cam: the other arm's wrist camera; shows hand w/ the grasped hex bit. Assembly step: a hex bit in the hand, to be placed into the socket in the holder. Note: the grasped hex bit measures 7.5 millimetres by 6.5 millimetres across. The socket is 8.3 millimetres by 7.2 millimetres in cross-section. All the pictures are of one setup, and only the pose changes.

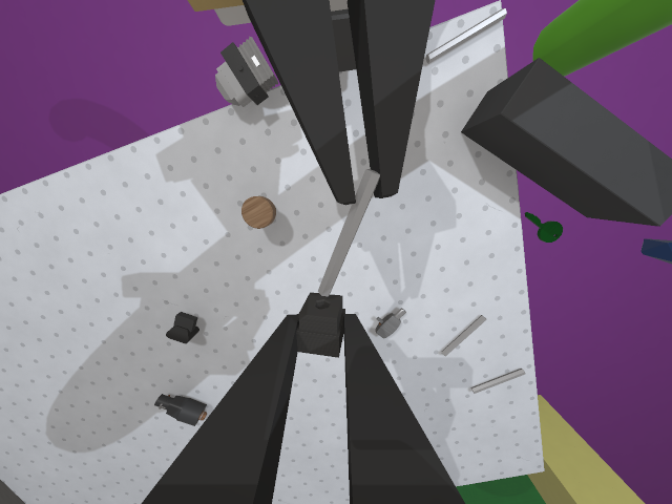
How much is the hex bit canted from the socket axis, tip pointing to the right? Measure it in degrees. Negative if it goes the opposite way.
-18.1
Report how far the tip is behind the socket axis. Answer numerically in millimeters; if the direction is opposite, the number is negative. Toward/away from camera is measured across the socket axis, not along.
3
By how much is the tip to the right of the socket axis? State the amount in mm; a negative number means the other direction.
1
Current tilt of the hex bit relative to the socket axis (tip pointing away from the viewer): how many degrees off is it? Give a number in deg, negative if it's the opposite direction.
10.0
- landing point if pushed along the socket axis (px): [323, 300]

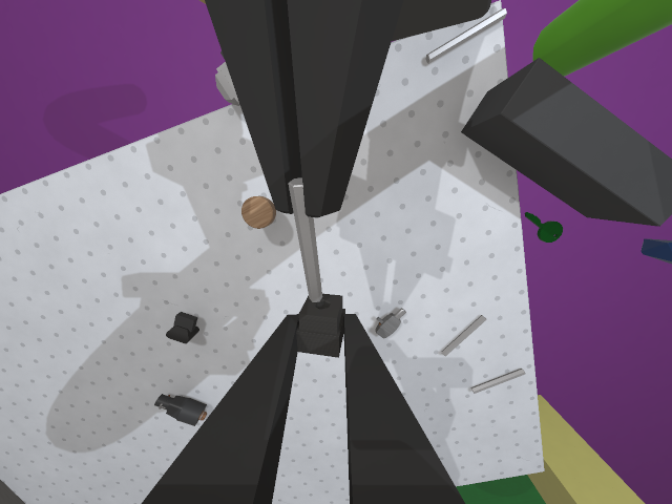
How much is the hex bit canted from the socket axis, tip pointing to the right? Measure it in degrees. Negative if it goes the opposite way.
3.8
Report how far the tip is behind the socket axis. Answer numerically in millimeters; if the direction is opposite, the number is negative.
3
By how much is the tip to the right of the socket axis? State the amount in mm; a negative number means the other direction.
-3
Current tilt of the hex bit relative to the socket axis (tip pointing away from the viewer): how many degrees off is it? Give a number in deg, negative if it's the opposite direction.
20.9
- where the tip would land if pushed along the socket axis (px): [316, 301]

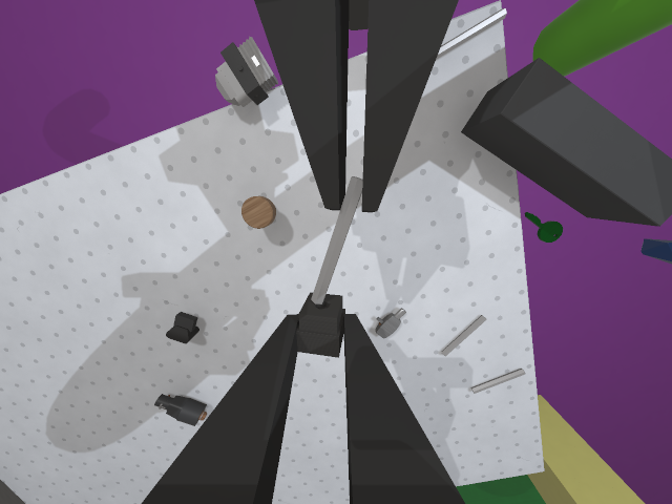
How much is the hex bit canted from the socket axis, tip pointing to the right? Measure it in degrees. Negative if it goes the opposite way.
-16.9
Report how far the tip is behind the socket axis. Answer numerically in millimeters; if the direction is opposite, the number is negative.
2
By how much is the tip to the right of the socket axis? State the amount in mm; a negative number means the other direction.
-3
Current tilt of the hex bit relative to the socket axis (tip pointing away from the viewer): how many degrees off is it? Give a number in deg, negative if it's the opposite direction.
3.5
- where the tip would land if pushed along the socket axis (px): [317, 302]

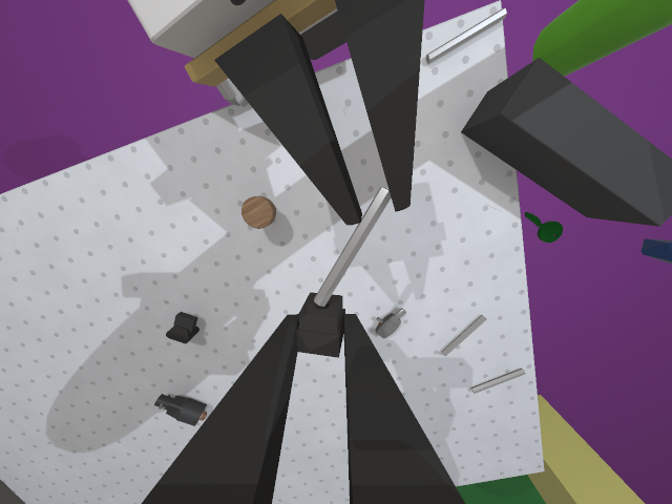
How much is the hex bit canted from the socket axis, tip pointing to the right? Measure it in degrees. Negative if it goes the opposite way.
-29.8
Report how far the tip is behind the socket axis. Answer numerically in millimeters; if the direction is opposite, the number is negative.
-1
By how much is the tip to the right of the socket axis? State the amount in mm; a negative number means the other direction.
-2
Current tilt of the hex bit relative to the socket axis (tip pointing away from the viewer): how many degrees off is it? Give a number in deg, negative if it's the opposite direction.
-5.0
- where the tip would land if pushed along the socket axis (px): [319, 305]

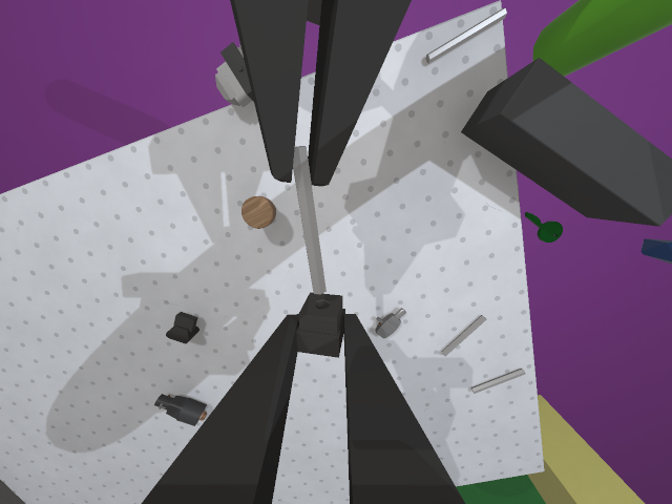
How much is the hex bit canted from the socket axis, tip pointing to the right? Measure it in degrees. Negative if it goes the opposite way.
6.5
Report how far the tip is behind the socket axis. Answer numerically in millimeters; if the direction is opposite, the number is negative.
-4
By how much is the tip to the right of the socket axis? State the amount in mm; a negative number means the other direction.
-1
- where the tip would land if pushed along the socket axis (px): [320, 308]

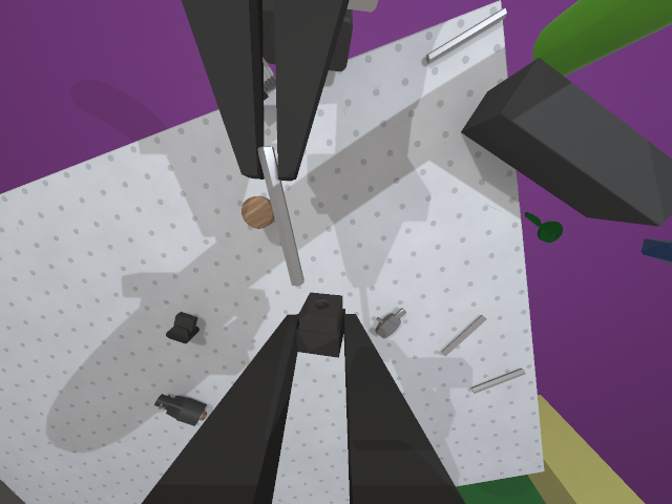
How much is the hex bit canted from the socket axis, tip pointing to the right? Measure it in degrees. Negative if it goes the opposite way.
9.3
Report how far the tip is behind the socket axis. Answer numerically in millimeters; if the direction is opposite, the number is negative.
4
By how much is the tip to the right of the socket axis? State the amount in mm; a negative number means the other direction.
-13
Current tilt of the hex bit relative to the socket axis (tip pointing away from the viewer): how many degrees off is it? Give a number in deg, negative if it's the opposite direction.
-2.7
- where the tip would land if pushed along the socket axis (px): [299, 301]

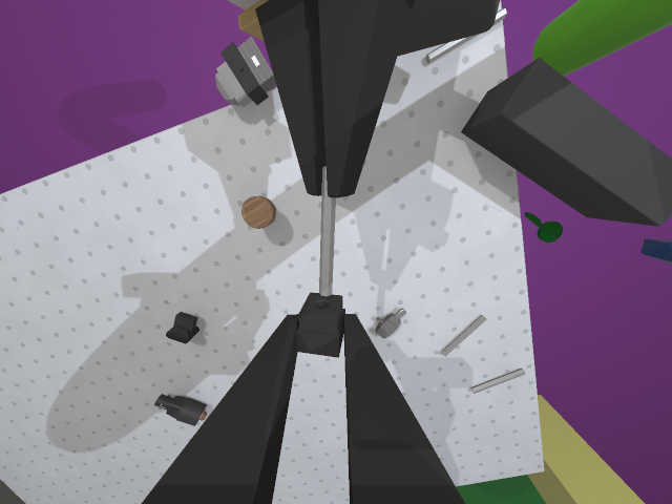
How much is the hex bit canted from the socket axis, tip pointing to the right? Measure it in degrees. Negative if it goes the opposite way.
-2.5
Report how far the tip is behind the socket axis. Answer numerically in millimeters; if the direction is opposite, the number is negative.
5
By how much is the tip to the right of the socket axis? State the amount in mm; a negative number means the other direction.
2
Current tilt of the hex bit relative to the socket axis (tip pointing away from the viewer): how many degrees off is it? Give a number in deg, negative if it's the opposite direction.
-8.1
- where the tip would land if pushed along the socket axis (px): [325, 299]

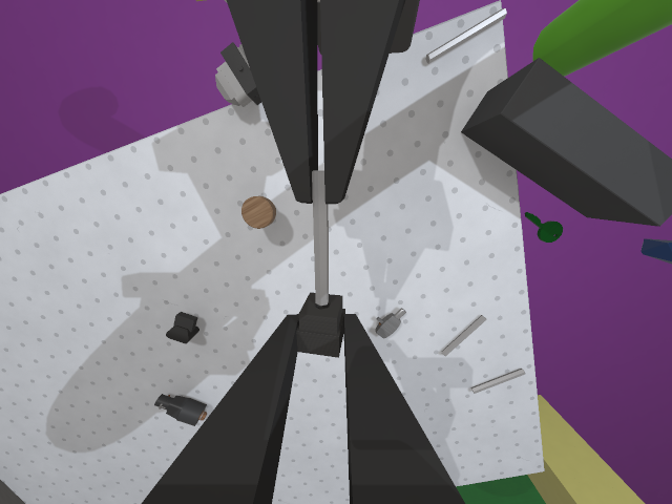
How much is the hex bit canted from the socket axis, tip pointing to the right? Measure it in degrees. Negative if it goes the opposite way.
0.0
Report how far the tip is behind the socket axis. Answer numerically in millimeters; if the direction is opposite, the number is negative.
0
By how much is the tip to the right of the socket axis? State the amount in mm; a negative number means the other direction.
0
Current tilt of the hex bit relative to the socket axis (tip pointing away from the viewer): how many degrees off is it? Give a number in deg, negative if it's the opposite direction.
0.0
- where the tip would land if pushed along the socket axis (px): [322, 304]
